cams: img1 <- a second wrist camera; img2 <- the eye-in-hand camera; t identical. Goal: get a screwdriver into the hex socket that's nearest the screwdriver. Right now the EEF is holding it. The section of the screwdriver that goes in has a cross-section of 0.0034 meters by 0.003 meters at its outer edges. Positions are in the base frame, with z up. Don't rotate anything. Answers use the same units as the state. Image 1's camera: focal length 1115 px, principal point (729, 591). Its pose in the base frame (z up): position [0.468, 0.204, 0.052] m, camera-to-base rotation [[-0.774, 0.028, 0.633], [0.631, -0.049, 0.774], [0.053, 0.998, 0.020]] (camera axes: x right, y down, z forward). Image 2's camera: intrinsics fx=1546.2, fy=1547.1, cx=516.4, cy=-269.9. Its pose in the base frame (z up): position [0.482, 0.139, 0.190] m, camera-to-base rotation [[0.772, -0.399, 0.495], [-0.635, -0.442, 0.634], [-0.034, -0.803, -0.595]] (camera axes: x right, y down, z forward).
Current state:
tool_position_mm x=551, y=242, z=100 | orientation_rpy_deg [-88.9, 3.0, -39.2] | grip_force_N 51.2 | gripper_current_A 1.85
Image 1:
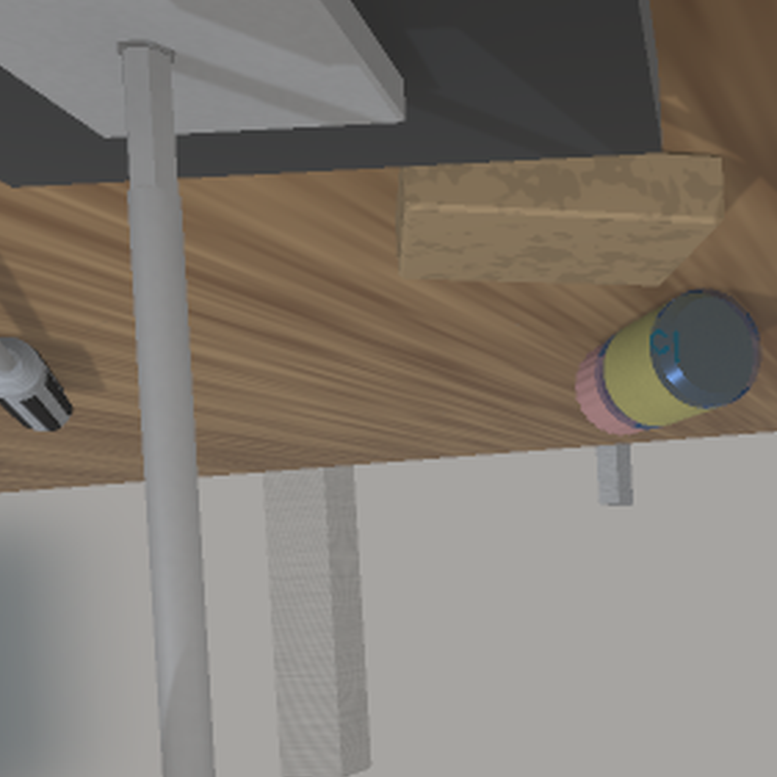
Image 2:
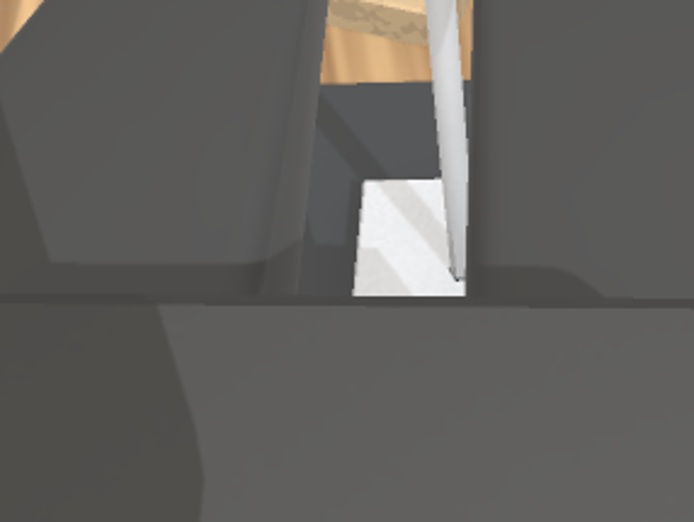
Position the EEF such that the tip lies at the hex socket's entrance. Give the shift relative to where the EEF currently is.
x=0, y=0, z=0
